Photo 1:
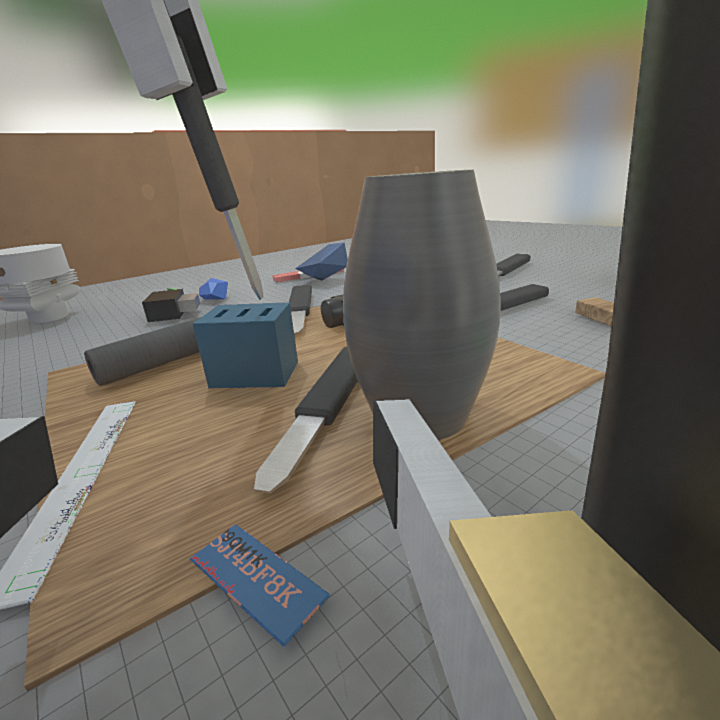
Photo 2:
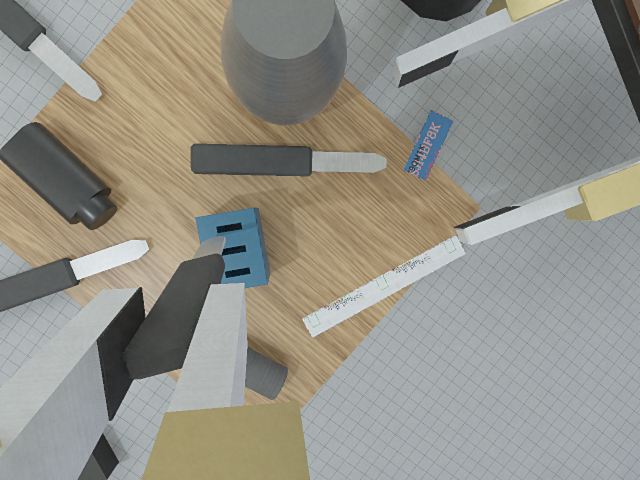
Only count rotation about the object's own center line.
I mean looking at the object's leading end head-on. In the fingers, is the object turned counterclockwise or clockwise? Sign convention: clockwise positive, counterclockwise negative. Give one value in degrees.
12.3

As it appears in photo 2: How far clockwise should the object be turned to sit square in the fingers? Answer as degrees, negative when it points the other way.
12.3

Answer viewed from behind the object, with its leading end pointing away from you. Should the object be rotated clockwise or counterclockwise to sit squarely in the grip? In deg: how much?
clockwise, 12.3°

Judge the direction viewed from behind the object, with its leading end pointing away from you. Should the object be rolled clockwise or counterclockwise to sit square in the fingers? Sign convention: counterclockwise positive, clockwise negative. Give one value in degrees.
-12.3
